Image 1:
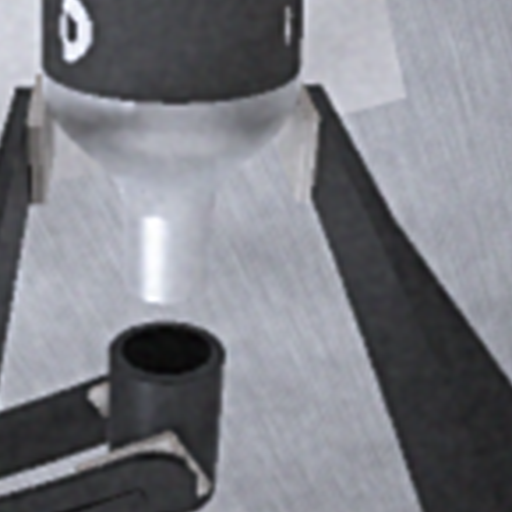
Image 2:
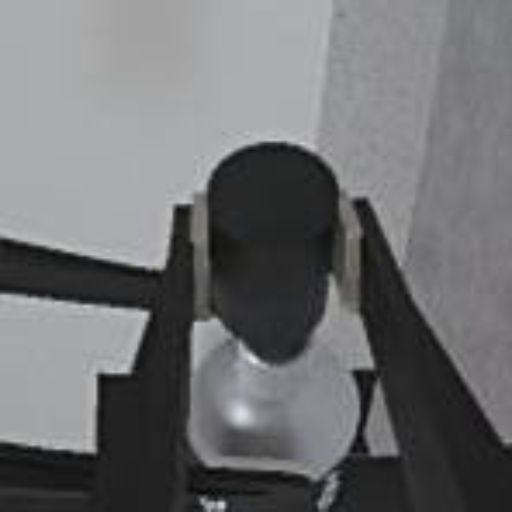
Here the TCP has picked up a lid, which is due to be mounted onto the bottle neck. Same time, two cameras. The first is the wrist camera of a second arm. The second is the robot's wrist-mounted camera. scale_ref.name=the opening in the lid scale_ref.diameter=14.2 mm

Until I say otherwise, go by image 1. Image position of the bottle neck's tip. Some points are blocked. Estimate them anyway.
[167, 281]
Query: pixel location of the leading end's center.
[166, 350]
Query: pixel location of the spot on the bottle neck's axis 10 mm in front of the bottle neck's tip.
[165, 334]
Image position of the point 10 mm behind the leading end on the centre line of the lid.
[164, 399]
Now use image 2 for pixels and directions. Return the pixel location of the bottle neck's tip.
[277, 333]
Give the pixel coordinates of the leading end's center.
[270, 299]
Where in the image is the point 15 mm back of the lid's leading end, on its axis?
[271, 250]
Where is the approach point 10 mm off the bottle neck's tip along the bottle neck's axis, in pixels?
[279, 306]
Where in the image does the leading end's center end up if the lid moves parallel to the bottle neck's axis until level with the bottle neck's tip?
[268, 333]
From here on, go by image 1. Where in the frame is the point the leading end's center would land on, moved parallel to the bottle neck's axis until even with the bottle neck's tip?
[168, 286]
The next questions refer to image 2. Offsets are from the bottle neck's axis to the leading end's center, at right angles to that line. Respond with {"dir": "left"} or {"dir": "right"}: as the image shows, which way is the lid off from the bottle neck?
{"dir": "left"}
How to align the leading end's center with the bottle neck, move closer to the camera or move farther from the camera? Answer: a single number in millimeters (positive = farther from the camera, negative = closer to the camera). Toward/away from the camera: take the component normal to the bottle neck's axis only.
0.0
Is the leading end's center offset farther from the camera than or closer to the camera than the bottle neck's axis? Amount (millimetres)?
0.0 mm
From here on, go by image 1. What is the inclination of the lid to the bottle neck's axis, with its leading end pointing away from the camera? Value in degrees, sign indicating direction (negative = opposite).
+1
